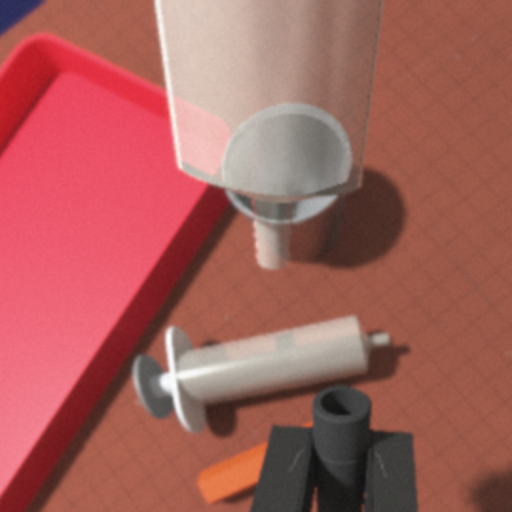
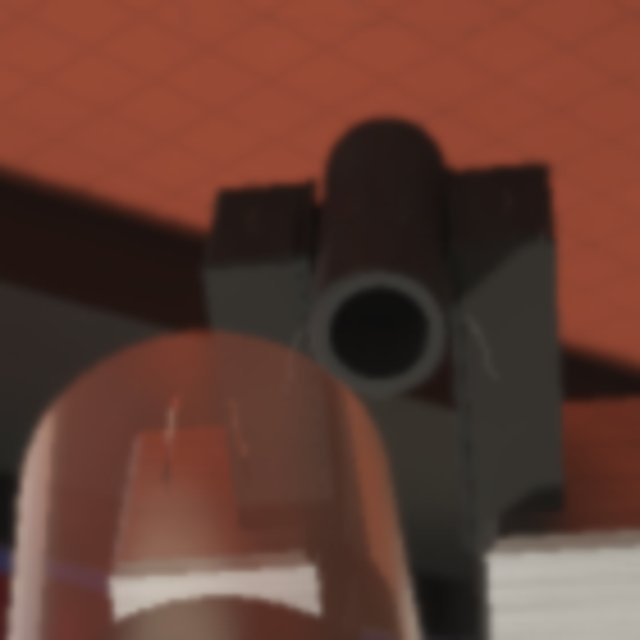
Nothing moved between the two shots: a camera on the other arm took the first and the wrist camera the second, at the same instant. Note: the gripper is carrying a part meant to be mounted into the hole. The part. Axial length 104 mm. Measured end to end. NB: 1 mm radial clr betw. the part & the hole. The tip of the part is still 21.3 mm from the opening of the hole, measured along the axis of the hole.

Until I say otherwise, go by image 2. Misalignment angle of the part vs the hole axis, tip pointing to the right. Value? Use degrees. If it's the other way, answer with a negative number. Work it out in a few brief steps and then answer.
Tip at (203,415)
20 mm back along its center line: (210,569)
If it were straight, that would be at (177,570)
The difference has a component of 32.3 px to the right
At about 16.44 px/mm, that's 32.3 / 16.44 = 2.0 mm
Its tail end leans asin(2.0 / 20) = 6° that way, so its tip points to the left
Answer: -6
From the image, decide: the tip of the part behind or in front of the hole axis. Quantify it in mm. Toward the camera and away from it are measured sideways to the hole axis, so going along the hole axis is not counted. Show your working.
Image 2: tip at (203,415), hole at (379,333)
Image 1: tip at (273,263), hole at (342,402)
Let g be the gap along the axis, d the offset away from image 2's camera, and s the offset to the right in image 2
s ≈ -12.0 mm
In image 2 it looks 5.7 mm out along the axis: 0.44 g + 0.9 d + 0.07 s = 5.7
In image 1 it looks 20.6 mm out along the axis: 0.8 g - 0.58 d - 0.14 s = 20.6
Solving: g = 21.4 mm, d = -3.2 mm
Answer: In front, 3.2 mm
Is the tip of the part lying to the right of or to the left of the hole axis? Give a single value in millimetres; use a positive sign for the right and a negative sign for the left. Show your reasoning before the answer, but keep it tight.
Tip at (203,415), hole at (379,333)
Gap along the axis ≈ 21.3 mm
Pushed straight in, it lands at (225,280)
Its miss has a component of 158.7 px to the left
Scale that way ≈ 13.27 px/mm
Offset = 158.7 / 13.27 = 12.0 mm
Answer: -12.0
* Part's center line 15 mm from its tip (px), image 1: (272,139)
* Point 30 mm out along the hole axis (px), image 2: (371,537)
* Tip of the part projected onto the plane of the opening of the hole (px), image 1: (284,382)
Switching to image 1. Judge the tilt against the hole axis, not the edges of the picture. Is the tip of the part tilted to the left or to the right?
The tip is tilted to the left.
